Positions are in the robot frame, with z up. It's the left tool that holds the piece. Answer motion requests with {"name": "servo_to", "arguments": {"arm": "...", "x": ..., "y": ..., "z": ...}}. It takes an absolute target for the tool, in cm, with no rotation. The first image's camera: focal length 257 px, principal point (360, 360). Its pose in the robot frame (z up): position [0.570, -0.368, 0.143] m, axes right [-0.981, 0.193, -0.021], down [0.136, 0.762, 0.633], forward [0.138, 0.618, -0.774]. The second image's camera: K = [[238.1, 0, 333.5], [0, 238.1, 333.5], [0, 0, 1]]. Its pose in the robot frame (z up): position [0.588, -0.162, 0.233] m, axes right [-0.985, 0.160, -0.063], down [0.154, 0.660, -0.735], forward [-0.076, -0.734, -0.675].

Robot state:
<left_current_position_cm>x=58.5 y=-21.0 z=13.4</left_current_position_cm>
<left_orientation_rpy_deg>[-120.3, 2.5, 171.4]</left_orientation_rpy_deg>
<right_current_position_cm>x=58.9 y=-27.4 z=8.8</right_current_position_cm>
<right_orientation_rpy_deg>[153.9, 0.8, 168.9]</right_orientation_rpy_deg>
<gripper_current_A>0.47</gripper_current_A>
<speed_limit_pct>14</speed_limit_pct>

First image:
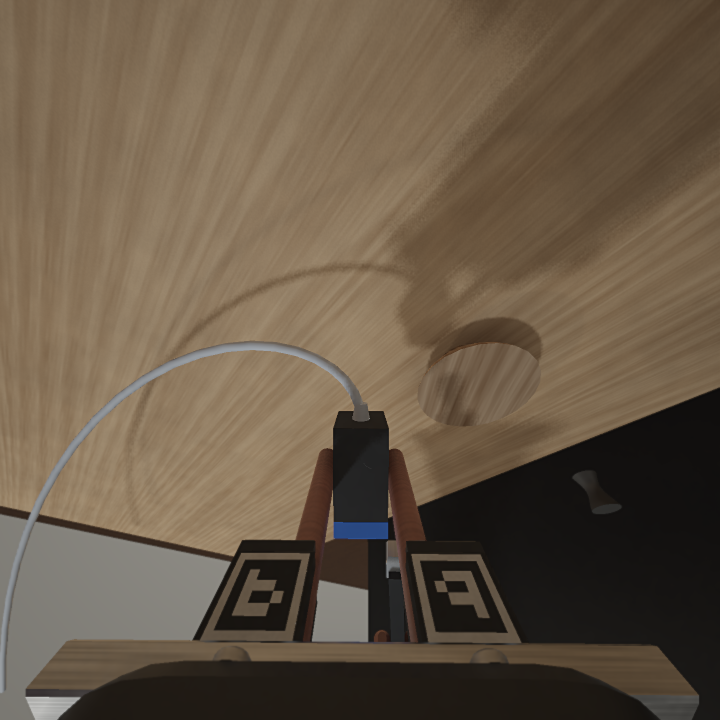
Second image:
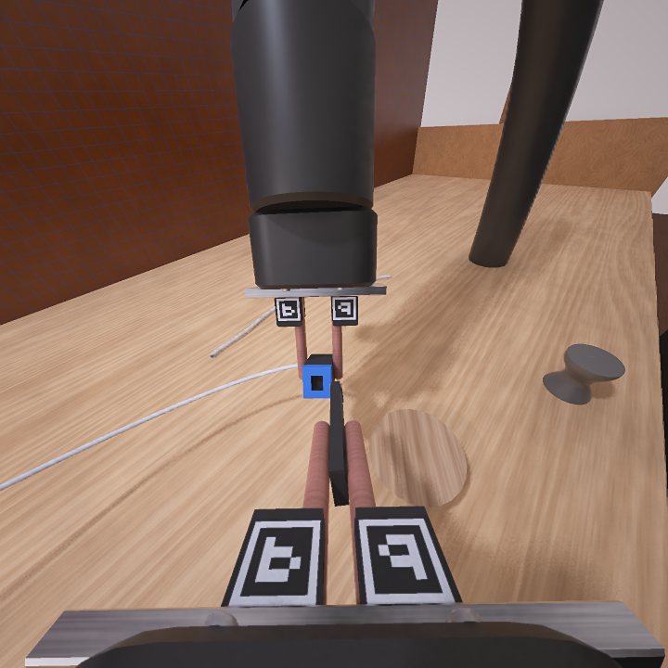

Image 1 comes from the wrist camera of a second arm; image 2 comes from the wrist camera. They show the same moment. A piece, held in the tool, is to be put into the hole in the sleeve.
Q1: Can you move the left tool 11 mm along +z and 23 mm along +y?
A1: {"name": "servo_to", "arguments": {"arm": "left", "x": 58.5, "y": -18.7, "z": 14.5}}
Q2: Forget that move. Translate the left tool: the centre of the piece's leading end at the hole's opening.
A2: {"name": "servo_to", "arguments": {"arm": "left", "x": 59.7, "y": -22.2, "z": 12.7}}
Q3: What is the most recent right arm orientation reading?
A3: [153.9, 0.8, 168.9]
